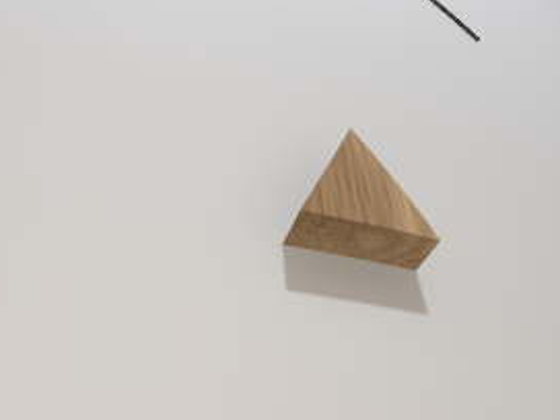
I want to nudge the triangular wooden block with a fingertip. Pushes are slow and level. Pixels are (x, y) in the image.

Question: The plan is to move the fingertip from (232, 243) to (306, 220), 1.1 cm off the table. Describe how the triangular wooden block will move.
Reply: It slides along with almost no turn.
